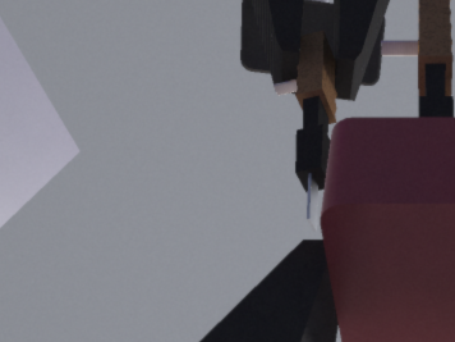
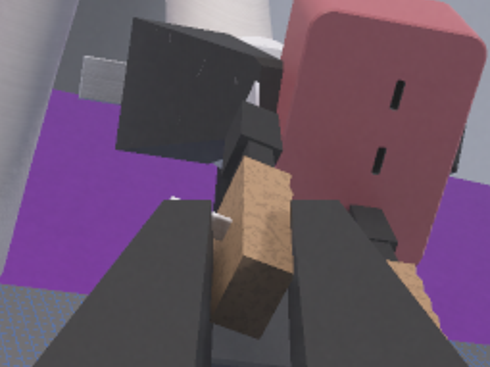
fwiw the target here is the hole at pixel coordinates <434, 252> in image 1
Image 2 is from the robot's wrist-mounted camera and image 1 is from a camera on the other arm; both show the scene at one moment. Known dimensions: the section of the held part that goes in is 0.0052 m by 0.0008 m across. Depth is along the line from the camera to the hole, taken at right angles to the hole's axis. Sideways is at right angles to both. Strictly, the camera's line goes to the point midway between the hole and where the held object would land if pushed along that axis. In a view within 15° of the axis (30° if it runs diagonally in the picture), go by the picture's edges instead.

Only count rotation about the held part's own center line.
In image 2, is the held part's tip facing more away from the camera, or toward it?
away
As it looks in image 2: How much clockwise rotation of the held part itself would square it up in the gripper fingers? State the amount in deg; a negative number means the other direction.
-24
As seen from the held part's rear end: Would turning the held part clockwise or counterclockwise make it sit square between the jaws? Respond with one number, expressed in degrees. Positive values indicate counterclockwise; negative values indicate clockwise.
24
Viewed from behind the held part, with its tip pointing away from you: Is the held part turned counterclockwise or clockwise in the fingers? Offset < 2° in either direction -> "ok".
clockwise
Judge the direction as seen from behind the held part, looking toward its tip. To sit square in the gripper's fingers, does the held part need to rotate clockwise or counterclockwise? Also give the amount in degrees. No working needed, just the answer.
counterclockwise, 24°
